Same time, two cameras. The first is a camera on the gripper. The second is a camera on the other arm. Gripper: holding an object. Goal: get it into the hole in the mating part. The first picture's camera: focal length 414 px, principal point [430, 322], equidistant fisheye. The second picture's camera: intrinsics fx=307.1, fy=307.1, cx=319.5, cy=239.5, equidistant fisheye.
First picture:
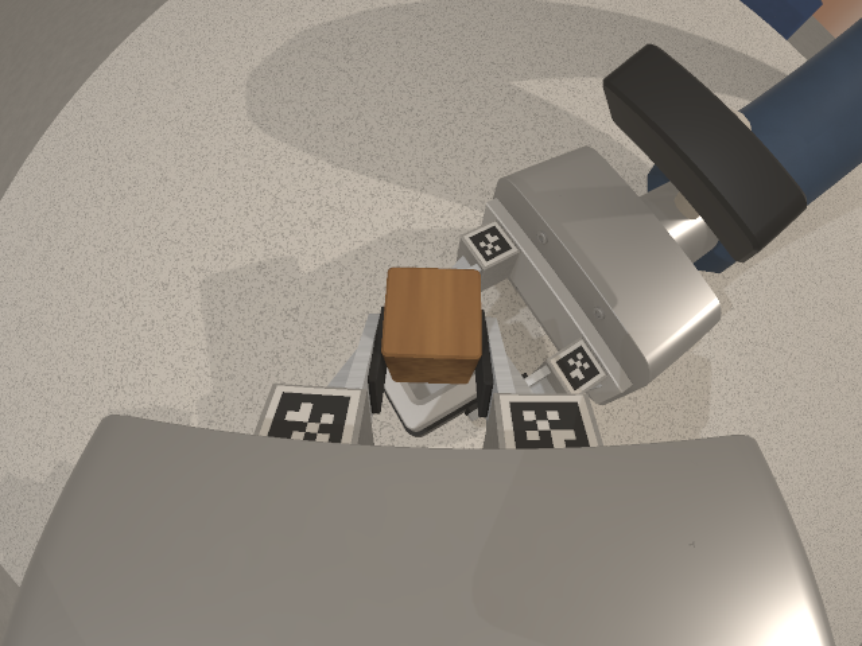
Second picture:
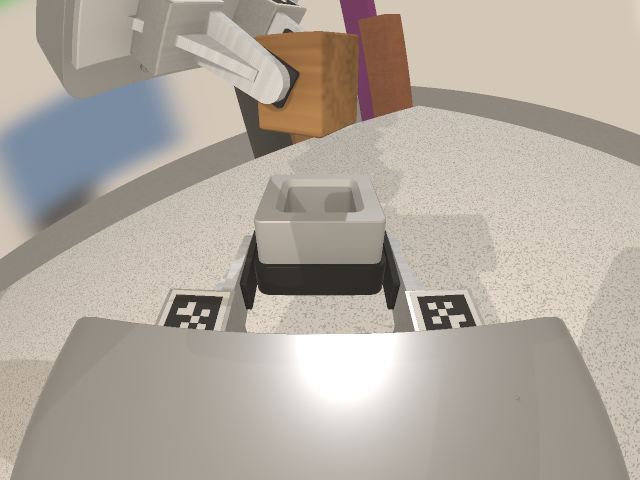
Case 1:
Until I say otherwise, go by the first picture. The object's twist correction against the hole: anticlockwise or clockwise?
The twist correction is anticlockwise.
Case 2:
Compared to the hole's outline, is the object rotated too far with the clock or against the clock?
with
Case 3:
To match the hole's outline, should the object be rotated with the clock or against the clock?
against
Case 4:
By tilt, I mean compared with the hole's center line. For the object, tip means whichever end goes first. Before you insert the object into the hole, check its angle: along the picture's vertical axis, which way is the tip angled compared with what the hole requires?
Down
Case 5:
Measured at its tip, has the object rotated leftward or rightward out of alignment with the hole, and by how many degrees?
Leftward, 3°
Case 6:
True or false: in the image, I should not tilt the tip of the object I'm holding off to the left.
True
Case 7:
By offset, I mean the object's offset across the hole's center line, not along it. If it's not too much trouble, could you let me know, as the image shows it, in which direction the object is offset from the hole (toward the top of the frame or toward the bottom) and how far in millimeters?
Toward the bottom of the frame, 2.6 mm
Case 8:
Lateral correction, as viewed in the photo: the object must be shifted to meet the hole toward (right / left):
Left
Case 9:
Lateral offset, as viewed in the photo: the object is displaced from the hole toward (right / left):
Right
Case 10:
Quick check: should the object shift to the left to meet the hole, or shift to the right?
It should shift to the left.
